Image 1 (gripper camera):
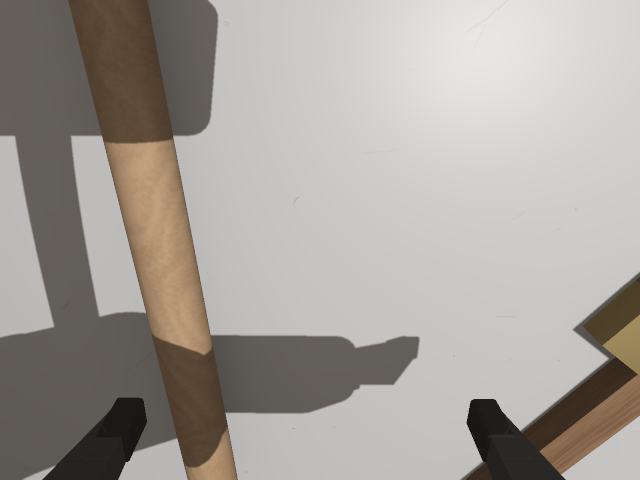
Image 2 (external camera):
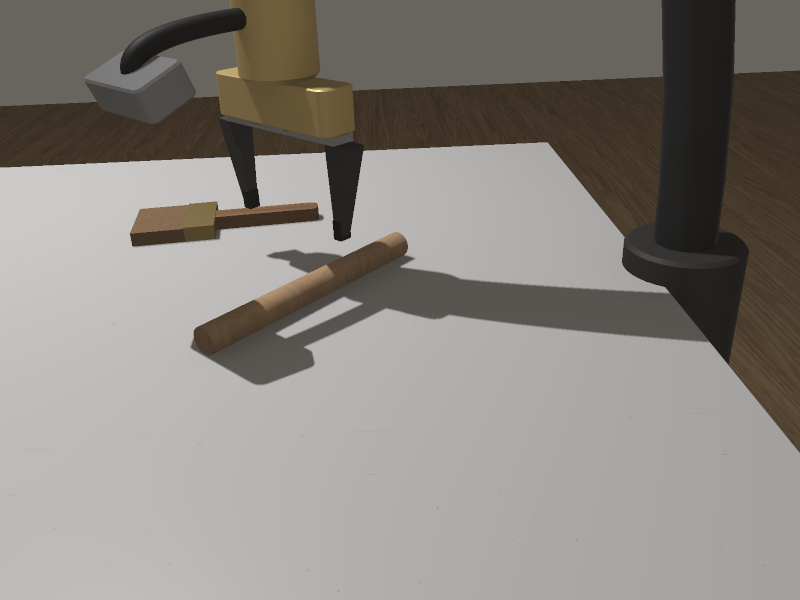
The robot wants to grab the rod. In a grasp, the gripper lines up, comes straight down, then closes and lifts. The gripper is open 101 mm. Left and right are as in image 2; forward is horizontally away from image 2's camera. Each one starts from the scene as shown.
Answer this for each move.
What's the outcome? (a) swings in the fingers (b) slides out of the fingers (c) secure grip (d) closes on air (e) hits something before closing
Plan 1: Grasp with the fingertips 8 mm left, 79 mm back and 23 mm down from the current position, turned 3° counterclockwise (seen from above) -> b
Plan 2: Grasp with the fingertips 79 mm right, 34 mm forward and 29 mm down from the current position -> d
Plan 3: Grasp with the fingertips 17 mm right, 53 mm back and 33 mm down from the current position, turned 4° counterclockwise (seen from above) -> c
